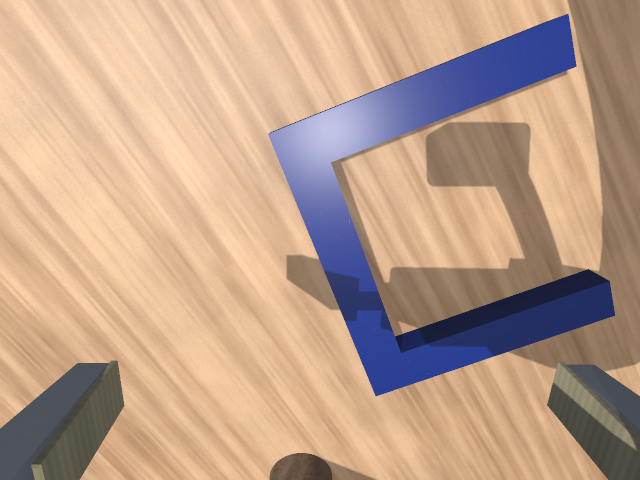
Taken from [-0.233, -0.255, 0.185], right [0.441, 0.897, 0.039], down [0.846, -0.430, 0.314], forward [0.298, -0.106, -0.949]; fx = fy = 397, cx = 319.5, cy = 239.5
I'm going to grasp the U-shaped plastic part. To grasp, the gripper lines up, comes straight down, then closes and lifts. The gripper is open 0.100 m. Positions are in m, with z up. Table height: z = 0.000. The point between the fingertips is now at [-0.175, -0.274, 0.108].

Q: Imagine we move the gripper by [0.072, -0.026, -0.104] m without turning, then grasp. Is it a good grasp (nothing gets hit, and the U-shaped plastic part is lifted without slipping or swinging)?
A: No.
